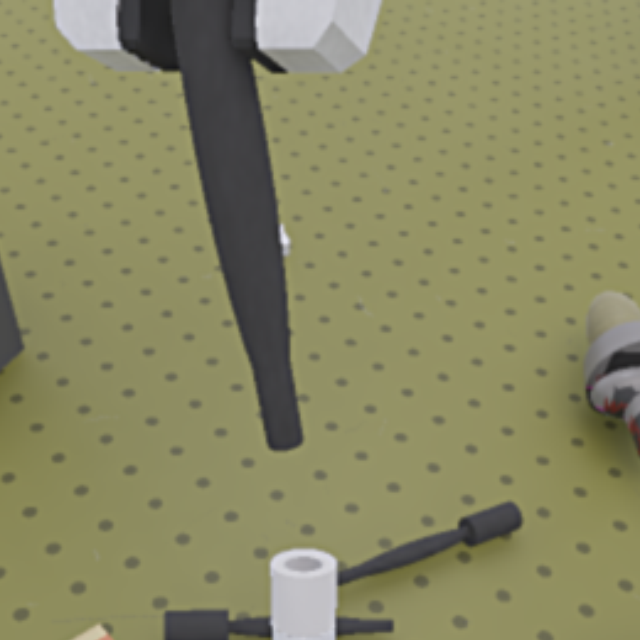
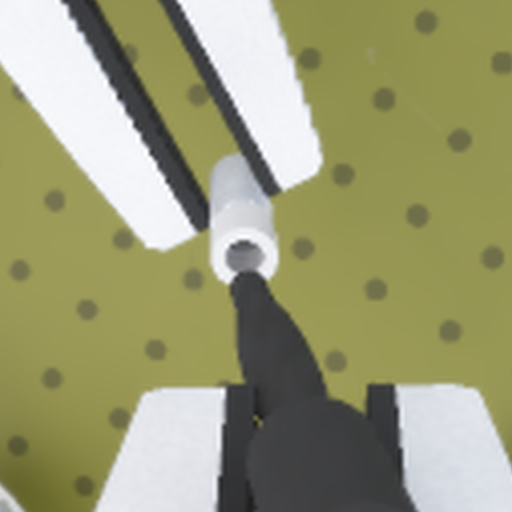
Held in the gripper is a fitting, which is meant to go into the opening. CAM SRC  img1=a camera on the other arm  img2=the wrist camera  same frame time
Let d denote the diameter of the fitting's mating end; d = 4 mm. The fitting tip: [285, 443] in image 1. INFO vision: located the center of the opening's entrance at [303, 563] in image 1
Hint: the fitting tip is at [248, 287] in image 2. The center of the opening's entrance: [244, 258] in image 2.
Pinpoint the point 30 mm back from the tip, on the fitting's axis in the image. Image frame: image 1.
[224, 110]
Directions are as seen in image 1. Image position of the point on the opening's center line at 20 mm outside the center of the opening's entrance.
[302, 392]
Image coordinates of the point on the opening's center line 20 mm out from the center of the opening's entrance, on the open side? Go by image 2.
[250, 343]
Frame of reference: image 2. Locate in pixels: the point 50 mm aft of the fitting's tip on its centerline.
[327, 493]
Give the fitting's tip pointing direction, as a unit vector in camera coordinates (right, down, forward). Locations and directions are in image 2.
[-0.15, -0.28, 0.95]
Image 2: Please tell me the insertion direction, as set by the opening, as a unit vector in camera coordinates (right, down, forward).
[-0.08, -0.46, 0.88]
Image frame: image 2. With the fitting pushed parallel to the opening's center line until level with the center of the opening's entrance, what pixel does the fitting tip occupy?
[243, 226]
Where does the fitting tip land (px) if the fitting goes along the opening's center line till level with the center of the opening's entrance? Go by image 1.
[287, 576]
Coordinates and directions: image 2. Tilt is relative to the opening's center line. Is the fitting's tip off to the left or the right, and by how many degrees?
The left, 5°
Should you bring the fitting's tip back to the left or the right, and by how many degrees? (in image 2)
The right, 5°
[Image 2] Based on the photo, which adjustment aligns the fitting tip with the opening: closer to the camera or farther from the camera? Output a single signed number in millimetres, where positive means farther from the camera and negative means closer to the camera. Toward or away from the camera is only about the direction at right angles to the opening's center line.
4.1
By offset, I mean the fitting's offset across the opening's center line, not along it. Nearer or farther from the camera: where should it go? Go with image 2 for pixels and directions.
farther
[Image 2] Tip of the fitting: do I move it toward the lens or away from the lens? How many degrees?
Toward the lens, 11°
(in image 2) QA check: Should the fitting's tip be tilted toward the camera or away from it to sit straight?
The tip should be tilted 11° toward the camera.
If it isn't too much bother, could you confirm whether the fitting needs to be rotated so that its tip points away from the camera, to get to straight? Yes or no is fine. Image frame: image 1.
No
